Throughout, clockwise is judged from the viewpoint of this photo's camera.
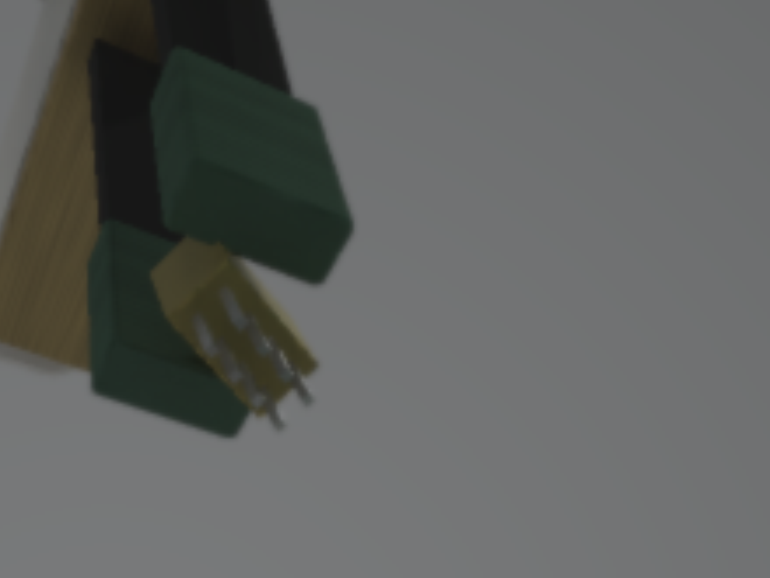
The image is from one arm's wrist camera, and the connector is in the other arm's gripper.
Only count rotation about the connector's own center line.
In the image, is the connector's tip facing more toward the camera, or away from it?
Toward
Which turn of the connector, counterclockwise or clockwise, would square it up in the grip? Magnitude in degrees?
25° counterclockwise
